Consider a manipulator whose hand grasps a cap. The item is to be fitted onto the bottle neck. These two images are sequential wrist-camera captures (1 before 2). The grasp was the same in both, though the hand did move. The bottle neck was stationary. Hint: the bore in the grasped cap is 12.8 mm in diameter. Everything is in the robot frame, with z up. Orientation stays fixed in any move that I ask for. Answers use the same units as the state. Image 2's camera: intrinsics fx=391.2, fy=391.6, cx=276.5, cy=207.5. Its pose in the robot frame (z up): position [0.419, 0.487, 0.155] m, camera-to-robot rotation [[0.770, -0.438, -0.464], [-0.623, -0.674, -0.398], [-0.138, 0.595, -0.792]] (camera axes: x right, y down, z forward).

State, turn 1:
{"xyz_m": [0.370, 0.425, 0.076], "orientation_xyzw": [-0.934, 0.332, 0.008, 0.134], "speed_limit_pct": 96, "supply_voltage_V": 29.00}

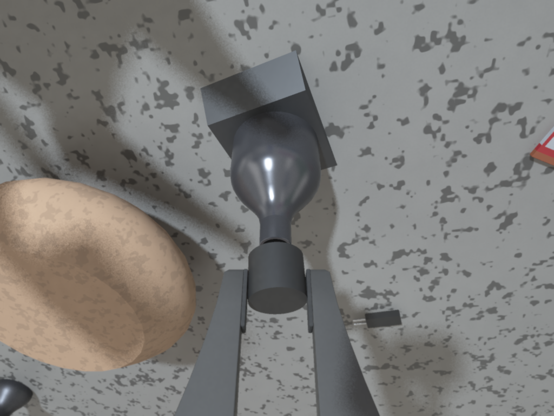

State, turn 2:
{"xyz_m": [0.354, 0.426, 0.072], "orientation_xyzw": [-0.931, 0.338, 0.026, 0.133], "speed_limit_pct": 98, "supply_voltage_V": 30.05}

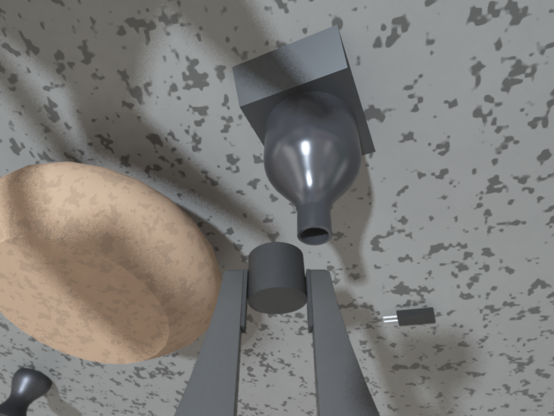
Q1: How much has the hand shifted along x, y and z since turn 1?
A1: [-0.016, 0.001, -0.004]
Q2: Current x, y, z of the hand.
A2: [0.354, 0.426, 0.072]
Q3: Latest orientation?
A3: [-0.931, 0.338, 0.026, 0.133]
